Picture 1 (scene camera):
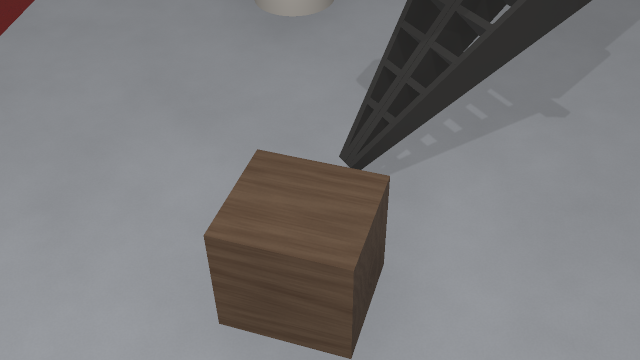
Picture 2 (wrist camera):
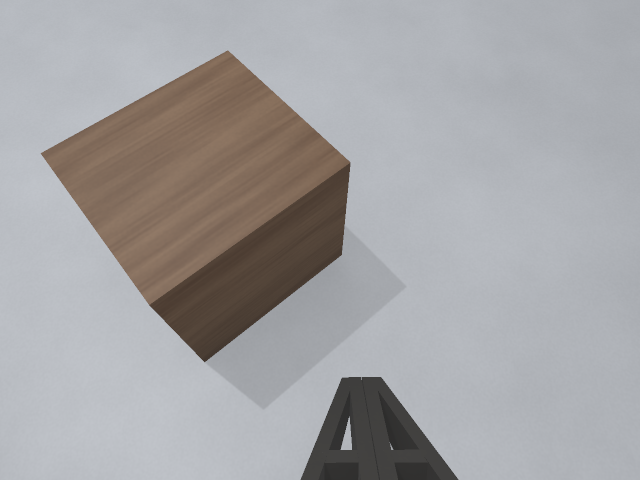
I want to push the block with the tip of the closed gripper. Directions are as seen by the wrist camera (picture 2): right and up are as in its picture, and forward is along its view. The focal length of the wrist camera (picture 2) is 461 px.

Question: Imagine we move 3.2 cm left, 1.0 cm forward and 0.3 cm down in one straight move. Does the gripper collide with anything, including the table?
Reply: No
